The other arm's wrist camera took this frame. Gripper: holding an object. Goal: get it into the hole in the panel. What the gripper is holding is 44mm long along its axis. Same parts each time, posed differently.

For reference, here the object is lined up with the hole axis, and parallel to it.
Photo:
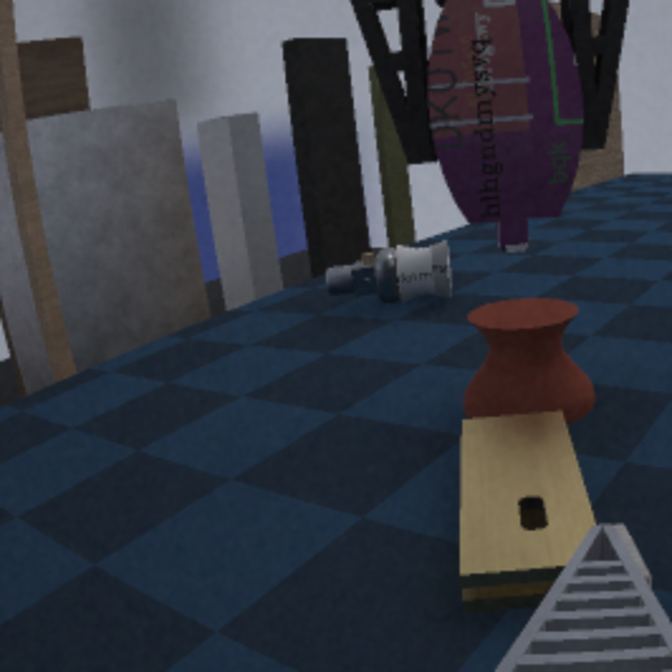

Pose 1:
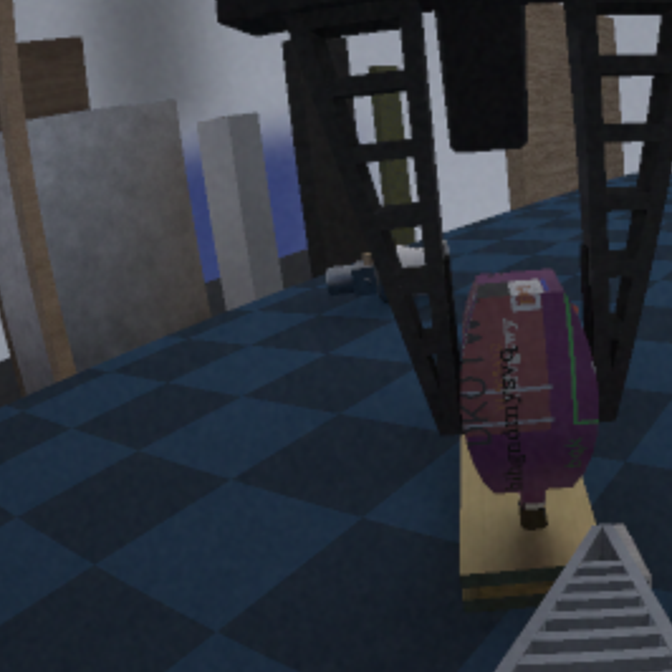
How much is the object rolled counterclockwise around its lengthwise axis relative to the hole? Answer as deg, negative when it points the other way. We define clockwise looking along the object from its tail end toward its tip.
0

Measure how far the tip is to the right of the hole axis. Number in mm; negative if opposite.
0

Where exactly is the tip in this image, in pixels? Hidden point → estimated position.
[531, 493]

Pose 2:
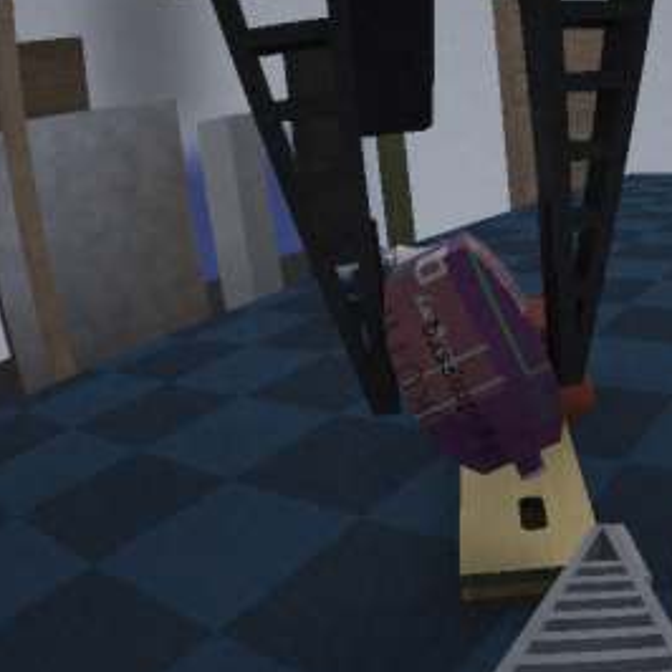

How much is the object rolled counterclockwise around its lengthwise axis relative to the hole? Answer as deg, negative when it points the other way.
+1

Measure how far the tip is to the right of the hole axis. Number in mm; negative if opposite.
0

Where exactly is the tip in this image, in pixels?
[531, 463]

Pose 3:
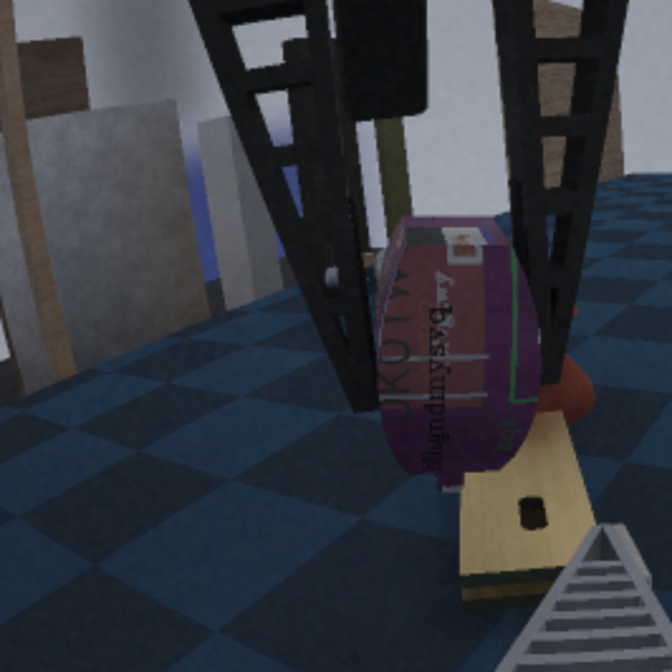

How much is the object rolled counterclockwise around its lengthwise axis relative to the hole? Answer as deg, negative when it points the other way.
+7

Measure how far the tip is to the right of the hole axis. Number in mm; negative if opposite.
-16

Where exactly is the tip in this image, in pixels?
[447, 472]

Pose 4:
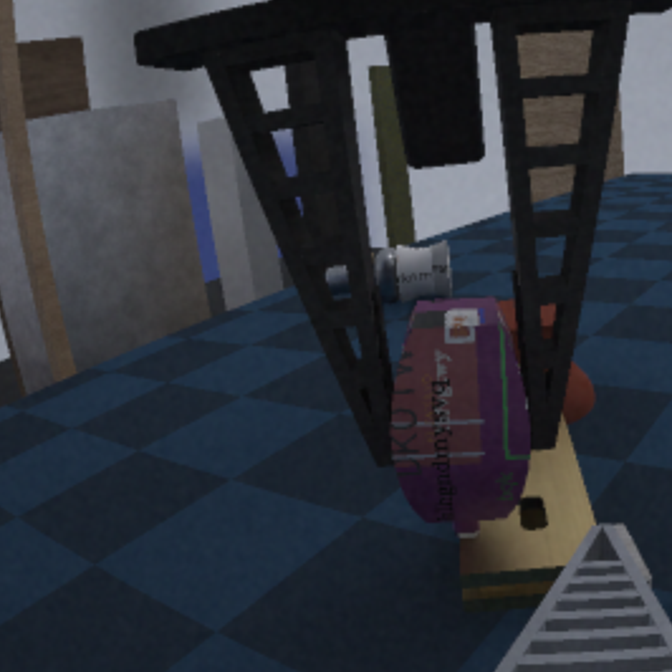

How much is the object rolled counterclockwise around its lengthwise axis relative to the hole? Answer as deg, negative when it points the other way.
+1

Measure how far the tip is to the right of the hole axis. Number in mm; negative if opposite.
-14

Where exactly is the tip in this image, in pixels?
[466, 521]

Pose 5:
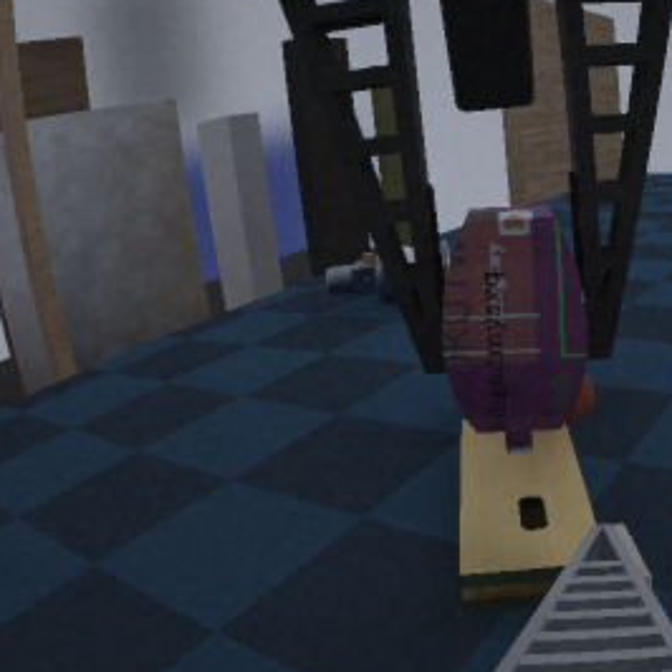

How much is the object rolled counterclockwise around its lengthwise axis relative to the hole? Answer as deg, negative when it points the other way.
-2

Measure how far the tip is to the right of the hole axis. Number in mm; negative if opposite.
-2

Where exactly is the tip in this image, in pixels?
[518, 439]

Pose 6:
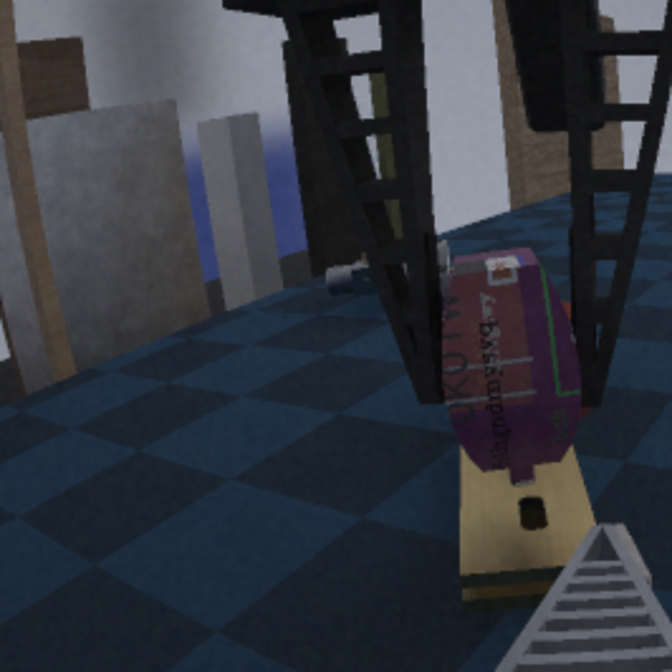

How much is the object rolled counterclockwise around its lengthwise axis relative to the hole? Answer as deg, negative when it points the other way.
+1

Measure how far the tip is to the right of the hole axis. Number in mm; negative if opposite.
-2

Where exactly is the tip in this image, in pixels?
[521, 472]
